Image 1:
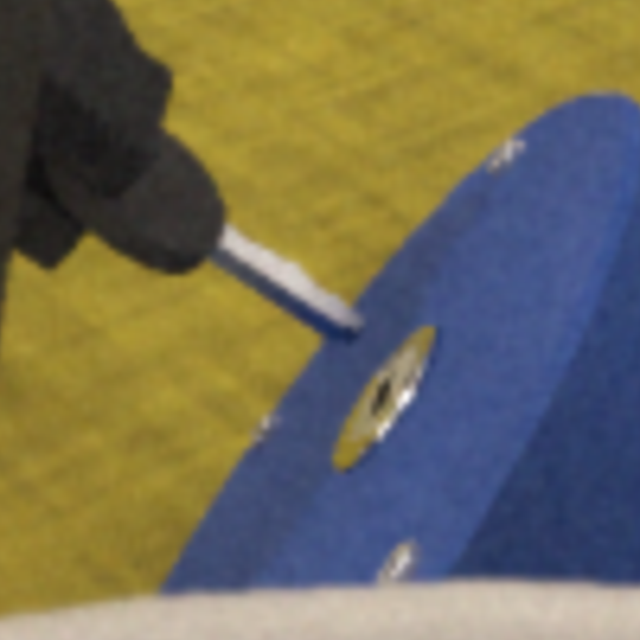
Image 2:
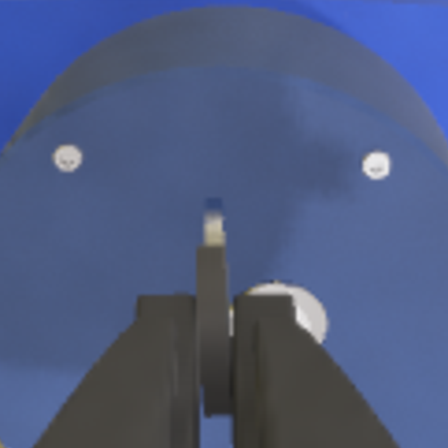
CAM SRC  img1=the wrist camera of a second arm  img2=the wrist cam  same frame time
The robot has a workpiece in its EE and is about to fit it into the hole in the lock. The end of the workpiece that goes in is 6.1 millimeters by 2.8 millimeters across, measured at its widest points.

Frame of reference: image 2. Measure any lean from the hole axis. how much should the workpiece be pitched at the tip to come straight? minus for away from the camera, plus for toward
-8°
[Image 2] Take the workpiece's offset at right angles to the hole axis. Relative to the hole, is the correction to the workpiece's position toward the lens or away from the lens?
Away from the lens
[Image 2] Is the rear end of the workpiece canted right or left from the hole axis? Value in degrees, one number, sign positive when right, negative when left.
+4
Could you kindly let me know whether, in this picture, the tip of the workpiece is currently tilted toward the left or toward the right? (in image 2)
The tip is tilted toward the left.
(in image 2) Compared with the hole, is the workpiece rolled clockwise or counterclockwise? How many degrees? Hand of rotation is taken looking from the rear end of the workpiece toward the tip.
Unclear from this view: somewhere between 19 deg clockwise and 12 deg counterclockwise. I'd look again from closer, or from another side.
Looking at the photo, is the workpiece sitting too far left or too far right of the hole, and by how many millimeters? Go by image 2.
Too far left, 12.2 mm
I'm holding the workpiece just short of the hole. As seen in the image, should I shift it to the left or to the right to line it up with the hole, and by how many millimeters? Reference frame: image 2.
To the right, 12.2 mm
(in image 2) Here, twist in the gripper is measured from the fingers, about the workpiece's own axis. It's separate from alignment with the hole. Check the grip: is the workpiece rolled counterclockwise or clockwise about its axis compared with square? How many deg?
Hard to tell from this view: probably between 12 deg clockwise and 19 deg counterclockwise. A closer look or another angle would help.
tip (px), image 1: x=358, y=332
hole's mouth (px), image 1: x=382, y=395
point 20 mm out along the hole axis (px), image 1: x=234, y=292
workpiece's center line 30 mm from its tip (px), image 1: x=156, y=198
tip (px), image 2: x=214, y=202
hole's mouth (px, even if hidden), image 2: x=276, y=328
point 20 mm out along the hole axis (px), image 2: x=276, y=394
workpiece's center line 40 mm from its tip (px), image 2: x=215, y=365
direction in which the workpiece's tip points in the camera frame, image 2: [0.01, -0.70, 0.72]
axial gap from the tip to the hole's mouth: 0.7 mm
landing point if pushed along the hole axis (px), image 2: x=215, y=200
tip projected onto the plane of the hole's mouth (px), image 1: x=363, y=335
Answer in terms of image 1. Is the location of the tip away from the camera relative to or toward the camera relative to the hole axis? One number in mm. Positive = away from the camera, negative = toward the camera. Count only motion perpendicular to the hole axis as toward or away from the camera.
+27.4
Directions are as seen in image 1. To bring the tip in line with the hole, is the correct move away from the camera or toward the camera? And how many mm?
toward, 27.4 mm
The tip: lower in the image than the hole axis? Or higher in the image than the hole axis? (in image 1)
higher
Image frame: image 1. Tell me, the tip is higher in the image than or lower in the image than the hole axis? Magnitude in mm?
higher, 4.3 mm
